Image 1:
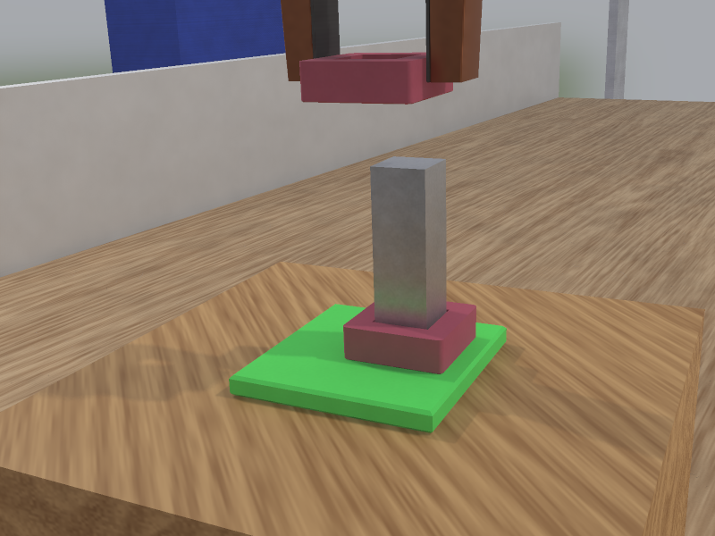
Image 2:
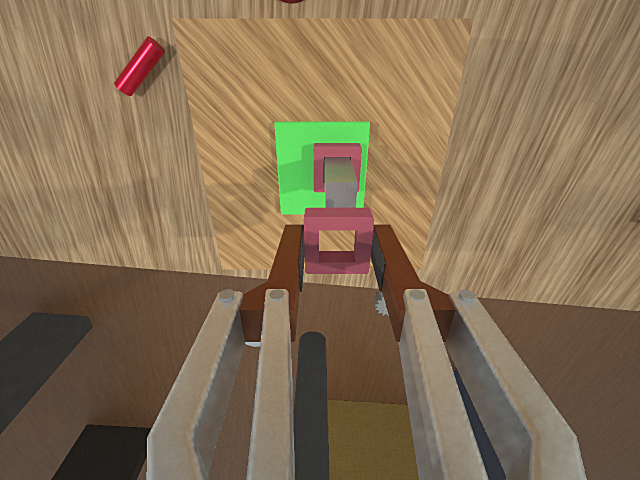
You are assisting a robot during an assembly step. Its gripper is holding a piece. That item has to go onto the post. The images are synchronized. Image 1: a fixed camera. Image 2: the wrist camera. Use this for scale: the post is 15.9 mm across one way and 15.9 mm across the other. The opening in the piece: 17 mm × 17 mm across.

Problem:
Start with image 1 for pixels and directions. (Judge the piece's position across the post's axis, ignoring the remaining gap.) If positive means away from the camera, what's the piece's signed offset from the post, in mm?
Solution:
-9.9 mm
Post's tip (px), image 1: [408, 162]
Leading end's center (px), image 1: [379, 96]
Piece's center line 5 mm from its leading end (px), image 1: [378, 76]
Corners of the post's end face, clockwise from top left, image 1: [370, 166], [393, 156], [445, 158], [424, 169]
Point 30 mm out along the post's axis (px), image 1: [406, 50]
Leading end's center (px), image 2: [336, 236]
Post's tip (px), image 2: [341, 197]
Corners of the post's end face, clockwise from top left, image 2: [325, 182], [357, 182], [355, 211], [325, 211]
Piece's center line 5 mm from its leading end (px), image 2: [337, 241]
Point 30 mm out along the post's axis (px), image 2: [345, 224]
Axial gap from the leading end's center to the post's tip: 19.2 mm
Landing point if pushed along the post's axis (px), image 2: [335, 218]
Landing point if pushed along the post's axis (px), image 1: [381, 170]
